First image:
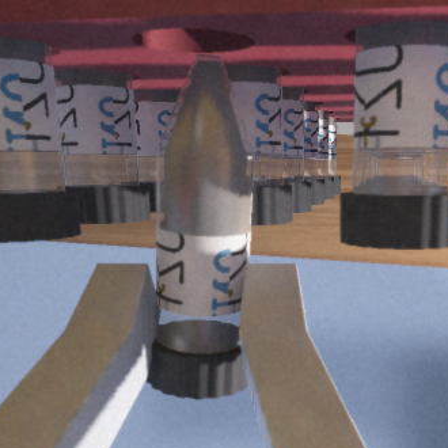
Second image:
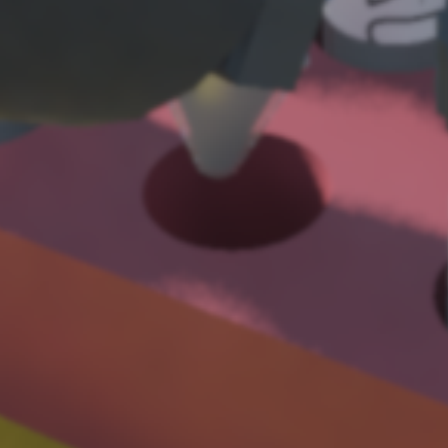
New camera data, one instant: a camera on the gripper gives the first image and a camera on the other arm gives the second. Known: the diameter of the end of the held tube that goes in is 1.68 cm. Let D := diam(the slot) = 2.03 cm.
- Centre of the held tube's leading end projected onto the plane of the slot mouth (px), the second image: (218, 181)
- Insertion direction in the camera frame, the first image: [0.00, -0.97, -0.26]
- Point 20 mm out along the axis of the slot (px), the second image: (226, 32)

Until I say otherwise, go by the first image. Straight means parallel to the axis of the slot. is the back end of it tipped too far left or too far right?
left

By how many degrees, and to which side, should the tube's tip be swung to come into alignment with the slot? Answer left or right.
4 degrees, left

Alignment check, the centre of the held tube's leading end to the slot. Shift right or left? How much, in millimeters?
Left, 2.3 mm

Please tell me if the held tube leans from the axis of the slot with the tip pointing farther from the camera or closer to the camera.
Closer
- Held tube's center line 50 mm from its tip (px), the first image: (200, 336)
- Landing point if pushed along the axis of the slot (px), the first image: (208, 41)
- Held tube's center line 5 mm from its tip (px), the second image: (220, 127)
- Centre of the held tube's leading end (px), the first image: (209, 56)
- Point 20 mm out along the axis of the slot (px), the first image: (200, 166)
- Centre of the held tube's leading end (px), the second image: (217, 164)
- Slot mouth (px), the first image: (194, 41)

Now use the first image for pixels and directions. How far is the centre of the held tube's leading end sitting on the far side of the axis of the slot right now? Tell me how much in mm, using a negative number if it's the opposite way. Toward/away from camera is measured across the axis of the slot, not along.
-0.6
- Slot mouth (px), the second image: (236, 188)
